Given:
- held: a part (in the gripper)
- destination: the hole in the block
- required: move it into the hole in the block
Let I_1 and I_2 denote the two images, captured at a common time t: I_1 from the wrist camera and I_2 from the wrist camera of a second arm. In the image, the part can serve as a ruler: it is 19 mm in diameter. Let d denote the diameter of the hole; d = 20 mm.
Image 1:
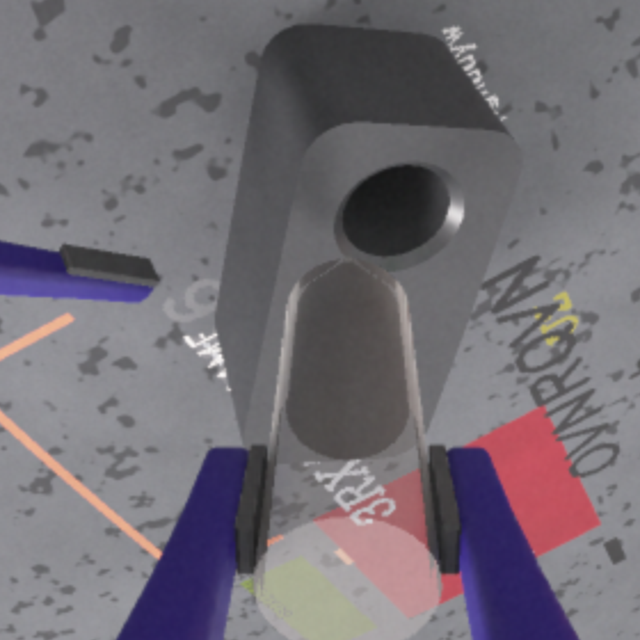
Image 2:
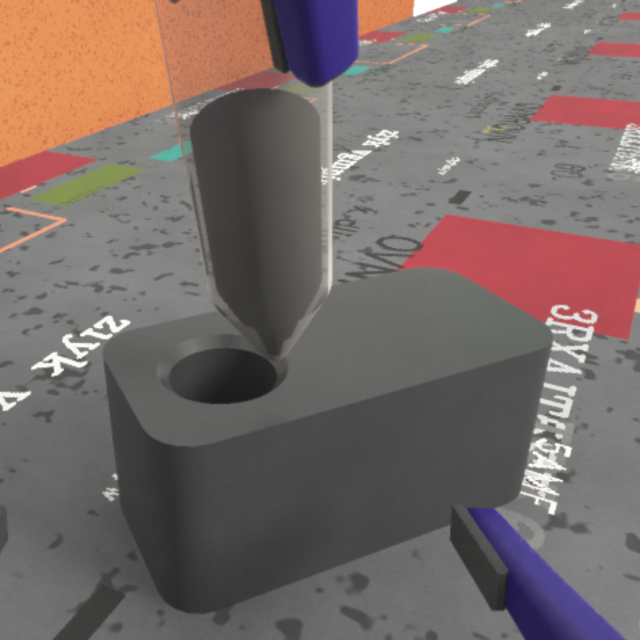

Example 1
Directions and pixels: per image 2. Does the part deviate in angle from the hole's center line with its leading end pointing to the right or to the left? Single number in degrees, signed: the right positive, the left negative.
4

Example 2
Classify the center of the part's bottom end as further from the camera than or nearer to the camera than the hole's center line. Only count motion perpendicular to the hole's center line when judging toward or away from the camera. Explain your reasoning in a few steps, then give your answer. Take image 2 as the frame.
Image 2: leading end at (275, 349), hole at (222, 366)
Image 1: leading end at (347, 270), hole at (400, 218)
Let g be the gap along the axis, d the offset away from image 2's camera, and s the offset to the right in image 2
s ≈ 9.3 mm
In image 2 it looks 2.6 mm out along the axis: 0.85 g + 0.53 d - 0.02 s = 2.6
In image 1 it looks -11.8 mm across the axis (right is positive): 0.51 d - 0.86 s = -11.8
Solving: g = 7.9 mm, d = -7.5 mm
So: Nearer

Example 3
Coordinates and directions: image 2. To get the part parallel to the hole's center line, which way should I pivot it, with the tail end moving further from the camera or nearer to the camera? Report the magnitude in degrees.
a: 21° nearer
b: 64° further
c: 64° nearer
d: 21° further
d
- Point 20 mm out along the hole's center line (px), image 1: (435, 290)
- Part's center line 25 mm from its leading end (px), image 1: (347, 338)
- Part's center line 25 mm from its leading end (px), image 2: (265, 241)
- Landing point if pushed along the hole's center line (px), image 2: (274, 388)
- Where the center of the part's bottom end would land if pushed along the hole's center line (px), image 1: (336, 241)
